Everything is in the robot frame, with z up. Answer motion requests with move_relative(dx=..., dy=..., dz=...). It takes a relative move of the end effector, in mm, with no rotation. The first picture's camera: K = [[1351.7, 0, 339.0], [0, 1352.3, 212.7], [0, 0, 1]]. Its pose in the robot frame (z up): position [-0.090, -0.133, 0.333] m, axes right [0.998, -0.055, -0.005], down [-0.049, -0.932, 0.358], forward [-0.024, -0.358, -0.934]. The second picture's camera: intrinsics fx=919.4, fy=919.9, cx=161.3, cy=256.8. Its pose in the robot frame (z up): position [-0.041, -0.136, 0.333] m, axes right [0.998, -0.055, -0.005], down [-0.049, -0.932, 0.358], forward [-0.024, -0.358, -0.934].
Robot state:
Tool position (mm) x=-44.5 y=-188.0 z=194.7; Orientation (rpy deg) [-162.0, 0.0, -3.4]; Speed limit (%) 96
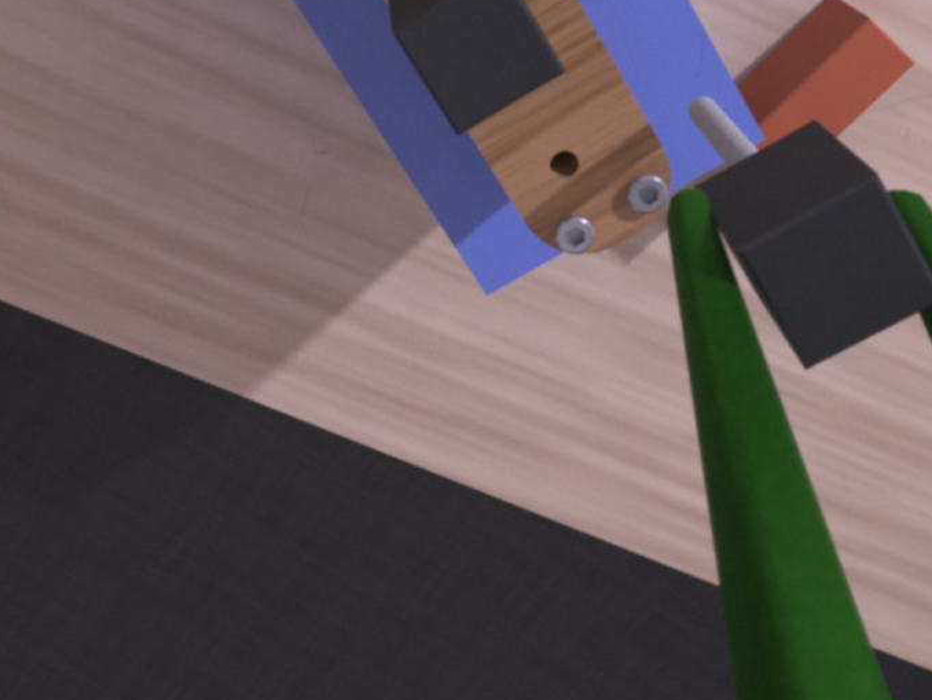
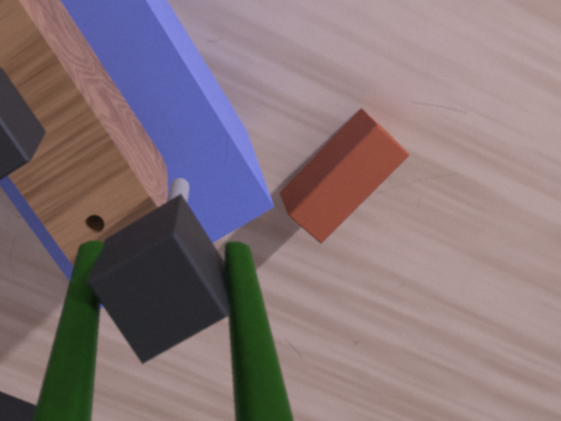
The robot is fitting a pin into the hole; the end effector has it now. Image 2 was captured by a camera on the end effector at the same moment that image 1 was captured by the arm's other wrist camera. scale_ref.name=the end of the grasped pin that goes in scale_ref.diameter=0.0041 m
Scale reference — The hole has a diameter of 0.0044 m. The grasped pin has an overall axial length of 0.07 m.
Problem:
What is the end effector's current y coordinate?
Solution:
-188.0
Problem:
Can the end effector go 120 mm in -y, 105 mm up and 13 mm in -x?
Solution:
move_relative(dx=-13.0, dy=-120.0, dz=105.0)
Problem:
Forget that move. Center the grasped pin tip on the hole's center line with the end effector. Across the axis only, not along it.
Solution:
move_relative(dx=-19.4, dy=-8.8, dz=0.0)
